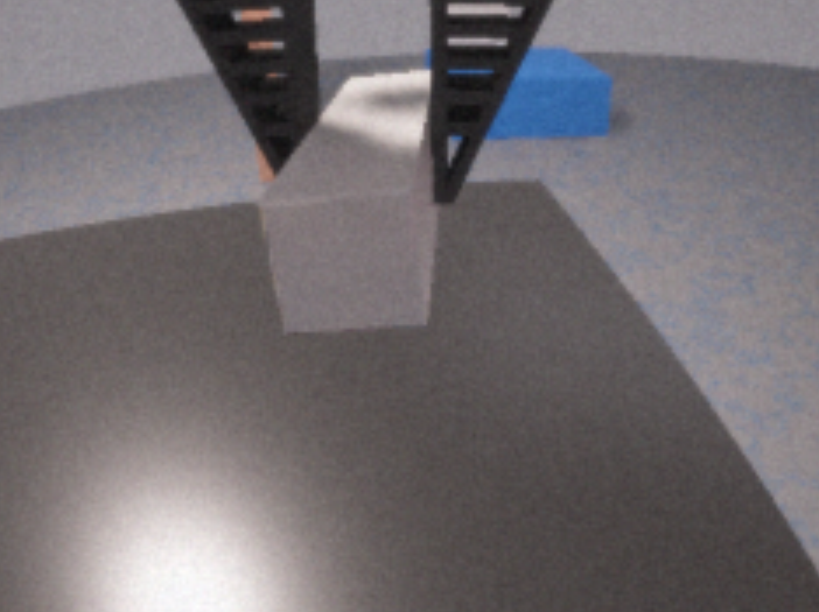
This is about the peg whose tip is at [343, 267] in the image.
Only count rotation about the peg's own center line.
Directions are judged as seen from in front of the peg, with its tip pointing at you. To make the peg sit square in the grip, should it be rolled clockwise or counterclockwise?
Clockwise
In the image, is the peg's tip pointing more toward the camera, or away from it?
Toward
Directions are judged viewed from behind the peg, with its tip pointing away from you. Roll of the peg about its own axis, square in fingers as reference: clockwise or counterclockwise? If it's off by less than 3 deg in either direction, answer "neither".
Clockwise
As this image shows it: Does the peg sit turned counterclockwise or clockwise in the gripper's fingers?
Counterclockwise
